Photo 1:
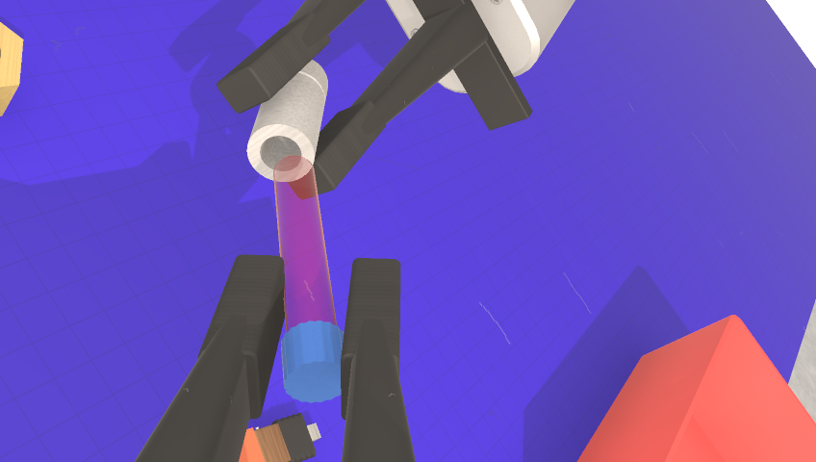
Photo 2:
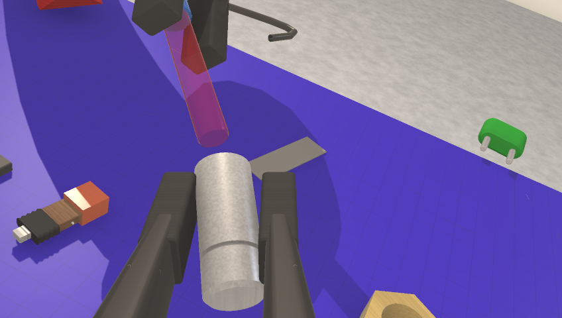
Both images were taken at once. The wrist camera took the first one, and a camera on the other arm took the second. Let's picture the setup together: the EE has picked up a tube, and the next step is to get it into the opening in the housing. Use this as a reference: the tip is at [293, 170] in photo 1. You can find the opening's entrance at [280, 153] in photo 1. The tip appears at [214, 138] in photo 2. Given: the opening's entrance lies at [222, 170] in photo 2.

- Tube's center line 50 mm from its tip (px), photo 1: [309, 311]
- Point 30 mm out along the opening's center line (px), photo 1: [264, 218]
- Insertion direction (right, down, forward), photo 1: [0.00, -0.60, 0.80]
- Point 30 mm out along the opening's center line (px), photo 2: [215, 104]
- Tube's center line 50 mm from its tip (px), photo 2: [179, 34]
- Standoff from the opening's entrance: 9.9 mm
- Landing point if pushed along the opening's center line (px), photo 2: [216, 162]
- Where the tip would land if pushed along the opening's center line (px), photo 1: [298, 150]
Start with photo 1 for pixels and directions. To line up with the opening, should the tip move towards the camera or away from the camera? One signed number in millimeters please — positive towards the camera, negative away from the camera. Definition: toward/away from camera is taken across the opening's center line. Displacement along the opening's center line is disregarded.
-2.4
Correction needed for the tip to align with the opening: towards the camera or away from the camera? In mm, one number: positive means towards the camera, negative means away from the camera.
-2.4
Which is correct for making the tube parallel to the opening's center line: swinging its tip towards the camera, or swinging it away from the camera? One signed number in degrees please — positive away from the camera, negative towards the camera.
2.3
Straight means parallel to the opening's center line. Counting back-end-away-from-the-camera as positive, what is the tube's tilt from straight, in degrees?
2.3 degrees
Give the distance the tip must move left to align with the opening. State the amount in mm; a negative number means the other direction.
4.3
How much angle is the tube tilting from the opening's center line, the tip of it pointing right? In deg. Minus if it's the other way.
-11.5
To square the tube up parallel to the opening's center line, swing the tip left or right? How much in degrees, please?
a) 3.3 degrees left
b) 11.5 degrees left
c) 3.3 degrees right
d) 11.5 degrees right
d
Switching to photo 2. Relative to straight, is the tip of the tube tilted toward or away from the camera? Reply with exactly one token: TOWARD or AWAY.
AWAY
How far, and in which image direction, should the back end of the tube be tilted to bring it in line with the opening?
10.3° to the right
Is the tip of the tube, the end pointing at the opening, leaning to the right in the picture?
Yes
